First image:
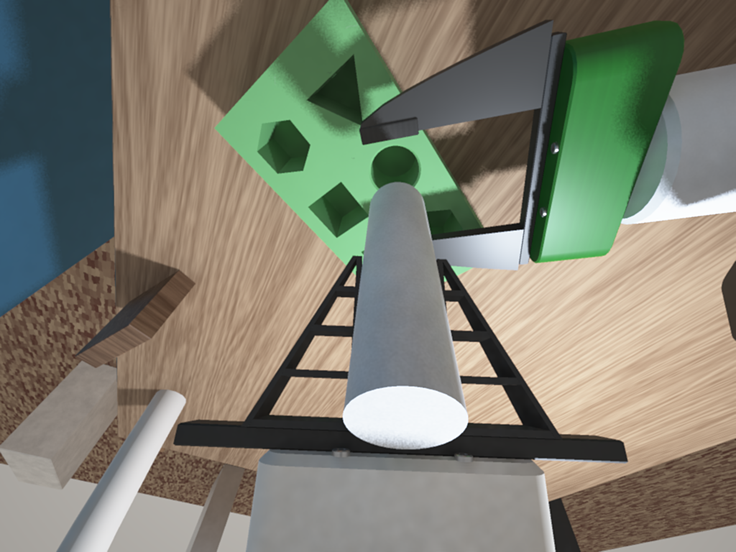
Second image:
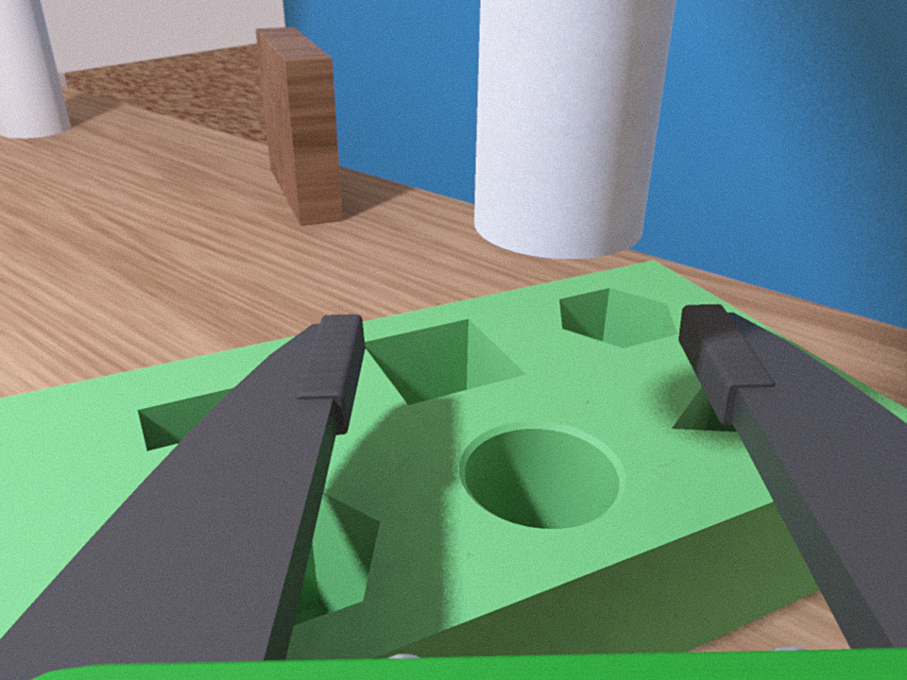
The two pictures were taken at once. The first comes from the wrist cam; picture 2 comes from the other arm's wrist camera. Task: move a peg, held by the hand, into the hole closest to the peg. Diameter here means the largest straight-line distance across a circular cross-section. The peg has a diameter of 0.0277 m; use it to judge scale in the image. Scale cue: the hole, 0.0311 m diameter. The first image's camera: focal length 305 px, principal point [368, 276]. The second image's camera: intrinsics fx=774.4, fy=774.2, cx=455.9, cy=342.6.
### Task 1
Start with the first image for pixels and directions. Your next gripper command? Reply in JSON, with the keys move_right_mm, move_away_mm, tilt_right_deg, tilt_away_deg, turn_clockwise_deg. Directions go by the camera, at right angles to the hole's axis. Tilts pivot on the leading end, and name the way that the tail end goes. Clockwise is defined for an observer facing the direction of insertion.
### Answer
{"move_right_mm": -0.6, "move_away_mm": -1.1, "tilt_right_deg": 0, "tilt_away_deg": 0, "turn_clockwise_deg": 0}
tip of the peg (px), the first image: [396, 208]
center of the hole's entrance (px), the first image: [394, 171]
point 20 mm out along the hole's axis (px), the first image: [395, 183]
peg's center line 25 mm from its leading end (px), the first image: [397, 233]
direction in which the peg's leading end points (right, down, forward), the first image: [0.06, -0.61, 0.79]
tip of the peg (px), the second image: [557, 224]
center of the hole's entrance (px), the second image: [541, 470]
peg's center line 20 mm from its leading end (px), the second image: [568, 102]
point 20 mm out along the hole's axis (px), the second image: [549, 387]
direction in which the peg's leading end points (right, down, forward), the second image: [-0.01, 0.86, 0.50]
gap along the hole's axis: 53 mm
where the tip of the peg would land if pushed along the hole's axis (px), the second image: [536, 471]
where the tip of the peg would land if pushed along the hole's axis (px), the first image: [395, 173]
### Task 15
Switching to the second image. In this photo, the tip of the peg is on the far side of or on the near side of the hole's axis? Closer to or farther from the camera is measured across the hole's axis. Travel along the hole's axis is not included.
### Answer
near side
